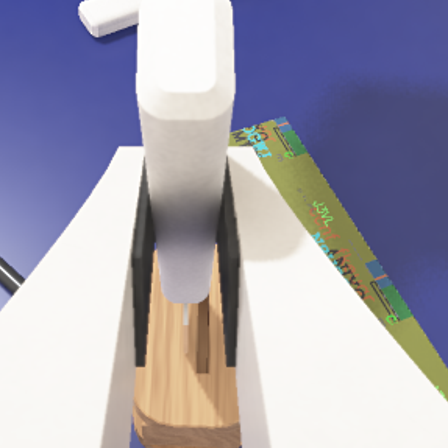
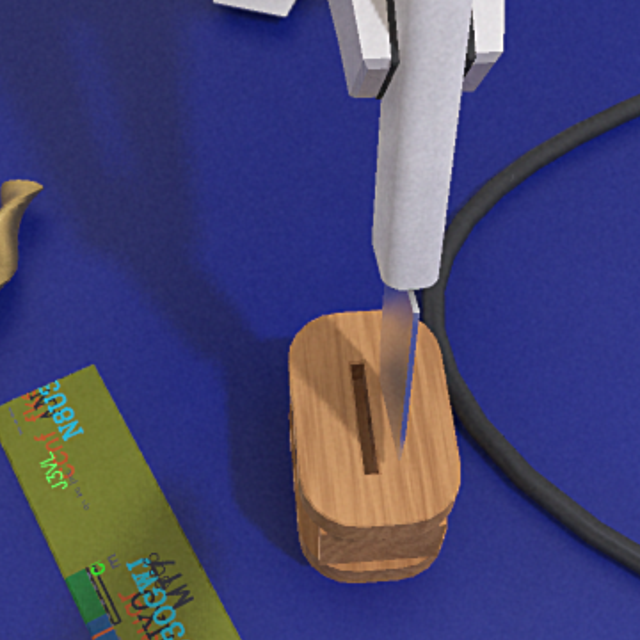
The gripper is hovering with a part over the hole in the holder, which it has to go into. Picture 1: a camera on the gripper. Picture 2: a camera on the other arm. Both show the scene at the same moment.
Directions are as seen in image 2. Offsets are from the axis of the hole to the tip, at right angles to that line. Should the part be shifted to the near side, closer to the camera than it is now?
No

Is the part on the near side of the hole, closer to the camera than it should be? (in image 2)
Yes

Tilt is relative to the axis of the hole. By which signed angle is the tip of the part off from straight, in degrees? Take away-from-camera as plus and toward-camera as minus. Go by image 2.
-13°

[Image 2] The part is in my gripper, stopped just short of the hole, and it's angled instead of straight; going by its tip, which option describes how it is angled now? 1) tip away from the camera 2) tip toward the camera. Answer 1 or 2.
2

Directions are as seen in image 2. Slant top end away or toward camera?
toward

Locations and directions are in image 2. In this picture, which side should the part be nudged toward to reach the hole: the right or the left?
It should be nudged toward the left.

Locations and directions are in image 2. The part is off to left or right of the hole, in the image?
Right

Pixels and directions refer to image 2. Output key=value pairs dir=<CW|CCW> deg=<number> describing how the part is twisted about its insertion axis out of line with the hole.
dir=CCW deg=2

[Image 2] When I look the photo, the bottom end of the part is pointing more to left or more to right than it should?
right

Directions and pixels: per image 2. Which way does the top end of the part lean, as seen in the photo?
Left

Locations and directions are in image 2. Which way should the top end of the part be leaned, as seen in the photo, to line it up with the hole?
Right
